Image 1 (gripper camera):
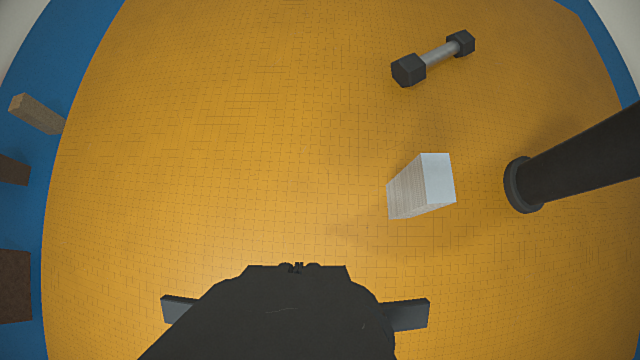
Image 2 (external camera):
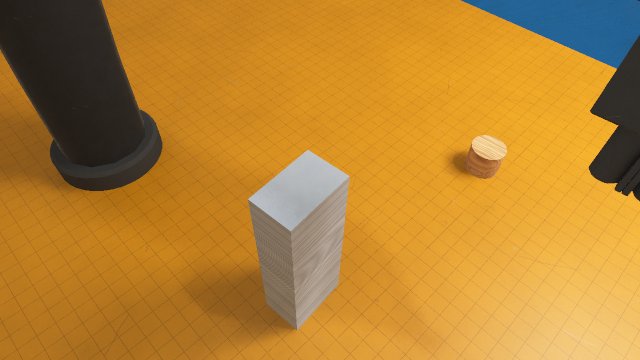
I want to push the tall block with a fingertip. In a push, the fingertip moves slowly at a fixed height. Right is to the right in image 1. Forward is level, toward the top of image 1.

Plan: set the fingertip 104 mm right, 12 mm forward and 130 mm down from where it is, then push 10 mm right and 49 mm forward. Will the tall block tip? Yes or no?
No
